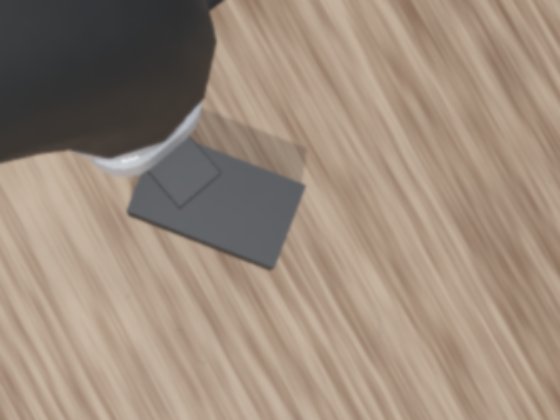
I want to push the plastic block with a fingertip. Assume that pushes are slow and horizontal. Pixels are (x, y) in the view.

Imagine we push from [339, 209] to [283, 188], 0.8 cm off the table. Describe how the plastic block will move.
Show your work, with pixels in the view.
In the view, it goes mostly left.
The center of mass is at [215, 200].
The push's line passes above the center of mass.
Pushing left, above the center of mass, turns it counterclockwise.
Answer: It slides, and turns counterclockwise by about 15° (seen from above).
